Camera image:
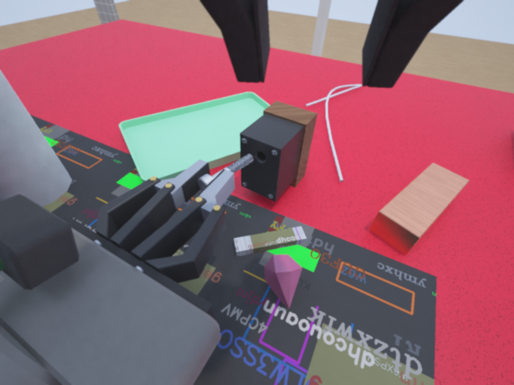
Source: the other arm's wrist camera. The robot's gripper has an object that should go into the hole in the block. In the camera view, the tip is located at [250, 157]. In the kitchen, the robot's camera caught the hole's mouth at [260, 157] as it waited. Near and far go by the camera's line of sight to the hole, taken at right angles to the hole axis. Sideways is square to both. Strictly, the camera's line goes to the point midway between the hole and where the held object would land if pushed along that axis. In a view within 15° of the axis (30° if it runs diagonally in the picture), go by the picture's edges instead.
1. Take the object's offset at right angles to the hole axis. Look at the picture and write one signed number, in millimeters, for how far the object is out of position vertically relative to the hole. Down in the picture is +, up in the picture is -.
-5.6 mm
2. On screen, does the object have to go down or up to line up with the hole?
Down
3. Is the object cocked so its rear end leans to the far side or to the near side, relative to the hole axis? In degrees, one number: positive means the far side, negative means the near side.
+7
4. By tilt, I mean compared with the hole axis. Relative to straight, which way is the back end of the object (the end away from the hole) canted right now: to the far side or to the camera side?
Far side
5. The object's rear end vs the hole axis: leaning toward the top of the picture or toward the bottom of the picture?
Up
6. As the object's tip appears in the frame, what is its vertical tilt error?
Tip tilted down
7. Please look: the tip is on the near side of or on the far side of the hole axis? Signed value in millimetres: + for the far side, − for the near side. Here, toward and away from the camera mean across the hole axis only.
+7.1
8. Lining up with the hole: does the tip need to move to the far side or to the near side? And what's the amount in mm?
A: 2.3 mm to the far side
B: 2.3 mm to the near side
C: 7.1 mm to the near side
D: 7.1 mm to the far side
C
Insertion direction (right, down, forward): [0.54, -0.59, 0.60]
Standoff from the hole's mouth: 2.5 mm
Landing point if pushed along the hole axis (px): [252, 156]
